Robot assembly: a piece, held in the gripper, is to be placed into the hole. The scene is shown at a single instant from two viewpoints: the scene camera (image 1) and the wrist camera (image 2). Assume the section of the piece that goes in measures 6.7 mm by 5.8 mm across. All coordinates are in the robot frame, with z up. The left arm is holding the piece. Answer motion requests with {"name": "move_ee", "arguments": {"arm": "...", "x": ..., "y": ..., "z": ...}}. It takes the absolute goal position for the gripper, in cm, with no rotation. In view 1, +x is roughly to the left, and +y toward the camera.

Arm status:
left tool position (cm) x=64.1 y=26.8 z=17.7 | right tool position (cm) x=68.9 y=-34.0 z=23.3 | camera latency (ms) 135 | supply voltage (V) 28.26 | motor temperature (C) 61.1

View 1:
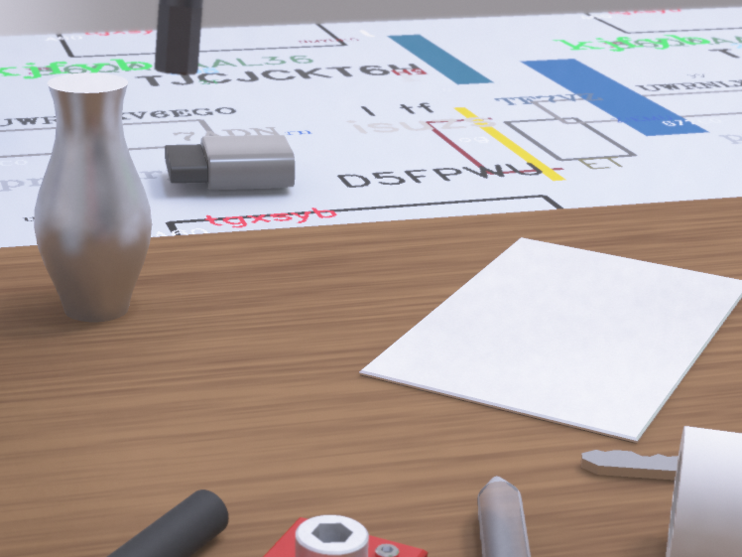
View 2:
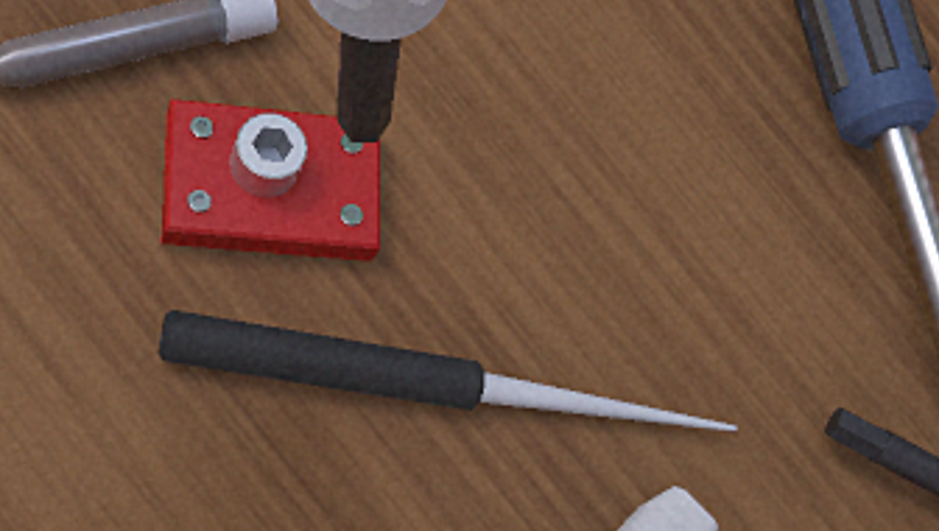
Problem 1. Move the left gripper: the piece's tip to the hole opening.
{"name": "move_ee", "arguments": {"arm": "left", "x": 61.5, "y": 27.9, "z": 10.4}}
